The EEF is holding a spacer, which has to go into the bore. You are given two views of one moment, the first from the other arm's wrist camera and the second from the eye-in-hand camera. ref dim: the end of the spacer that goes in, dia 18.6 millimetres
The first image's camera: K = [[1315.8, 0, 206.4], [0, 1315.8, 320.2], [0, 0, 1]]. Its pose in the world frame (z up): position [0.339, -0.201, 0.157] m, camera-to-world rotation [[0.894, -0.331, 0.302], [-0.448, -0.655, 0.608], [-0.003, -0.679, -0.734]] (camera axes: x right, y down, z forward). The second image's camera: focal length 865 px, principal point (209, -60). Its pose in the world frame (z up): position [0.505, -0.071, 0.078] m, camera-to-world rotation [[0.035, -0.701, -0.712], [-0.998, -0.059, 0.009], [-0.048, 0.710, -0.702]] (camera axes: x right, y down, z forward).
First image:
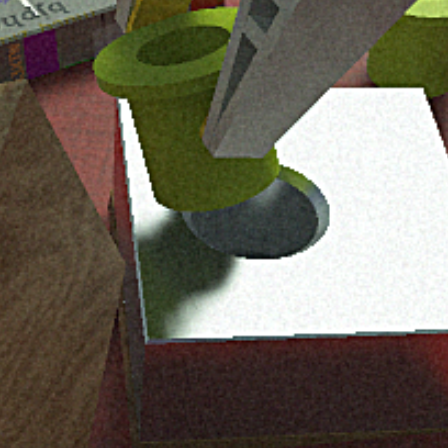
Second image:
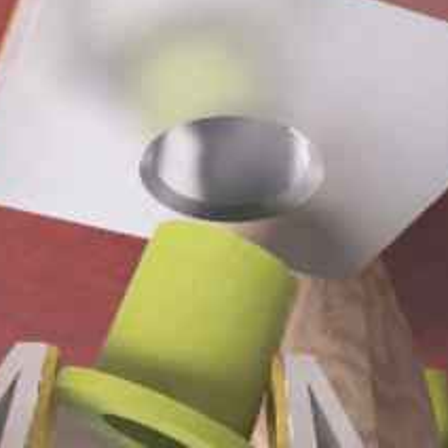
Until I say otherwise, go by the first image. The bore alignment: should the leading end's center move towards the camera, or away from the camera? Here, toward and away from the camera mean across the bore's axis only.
Away
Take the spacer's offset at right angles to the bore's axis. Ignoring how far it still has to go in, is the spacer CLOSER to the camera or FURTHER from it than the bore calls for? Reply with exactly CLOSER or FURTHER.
CLOSER
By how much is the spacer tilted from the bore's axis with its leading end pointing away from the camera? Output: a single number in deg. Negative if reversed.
-13
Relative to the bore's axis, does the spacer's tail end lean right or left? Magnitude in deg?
Left, 18°
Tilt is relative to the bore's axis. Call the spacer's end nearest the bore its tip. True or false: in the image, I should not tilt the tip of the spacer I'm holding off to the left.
False
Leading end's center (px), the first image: (216, 179)
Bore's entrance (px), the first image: (255, 207)
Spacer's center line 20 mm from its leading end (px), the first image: (184, 49)
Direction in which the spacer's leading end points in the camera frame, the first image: [0.22, 0.82, 0.53]
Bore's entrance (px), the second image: (231, 173)
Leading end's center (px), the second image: (224, 260)
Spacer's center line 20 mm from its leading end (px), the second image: (159, 435)
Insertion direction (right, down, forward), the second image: [0.02, -0.66, 0.75]
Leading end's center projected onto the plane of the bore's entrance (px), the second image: (225, 205)
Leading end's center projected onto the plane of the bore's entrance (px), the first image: (211, 218)
